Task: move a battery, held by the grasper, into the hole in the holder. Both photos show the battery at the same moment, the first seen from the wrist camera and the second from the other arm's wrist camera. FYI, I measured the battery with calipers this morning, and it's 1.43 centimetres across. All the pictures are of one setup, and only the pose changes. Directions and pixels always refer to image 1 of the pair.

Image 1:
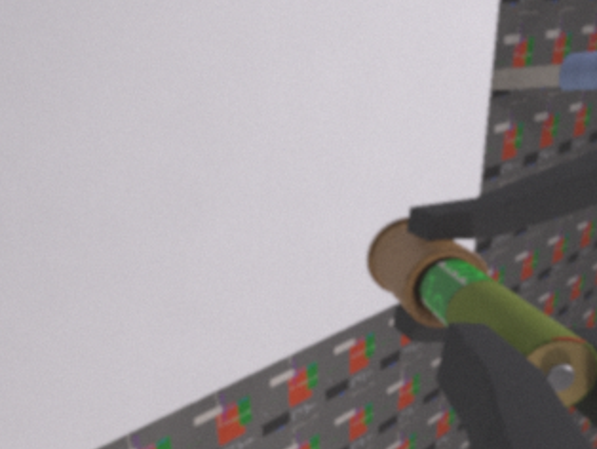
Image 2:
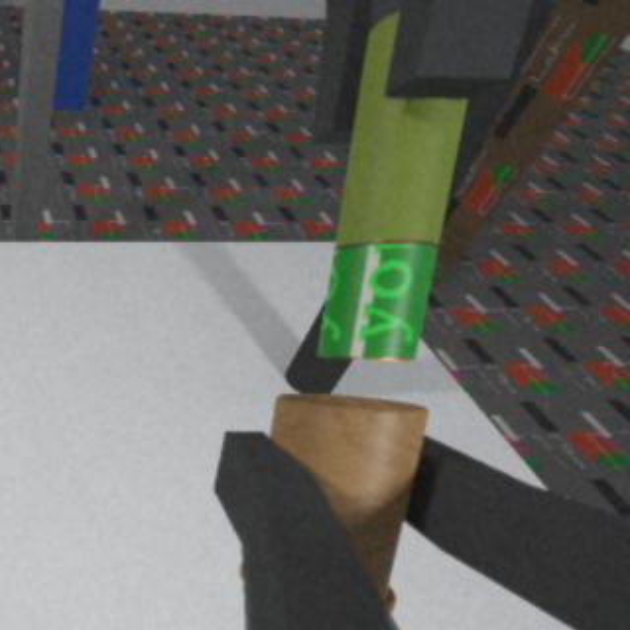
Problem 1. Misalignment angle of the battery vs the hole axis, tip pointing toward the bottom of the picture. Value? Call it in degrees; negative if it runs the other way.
0

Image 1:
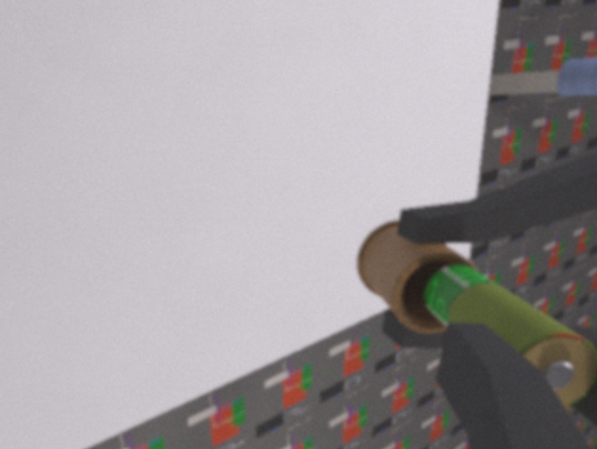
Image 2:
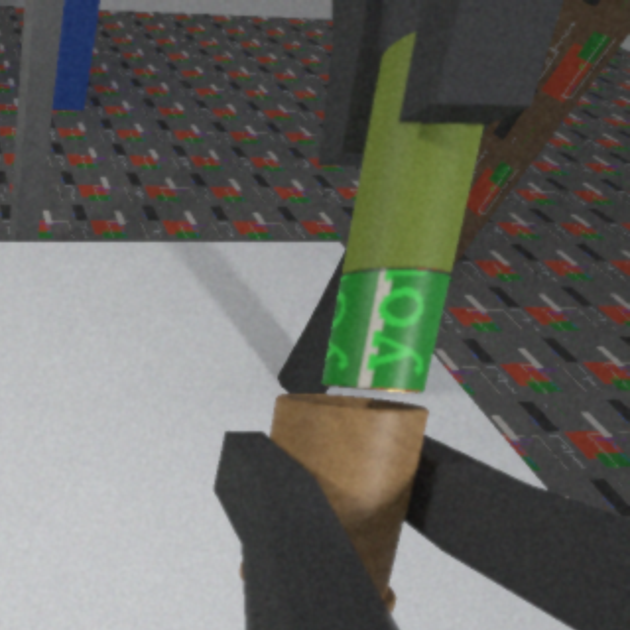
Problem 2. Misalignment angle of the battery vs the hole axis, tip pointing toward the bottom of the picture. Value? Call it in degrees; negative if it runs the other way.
2
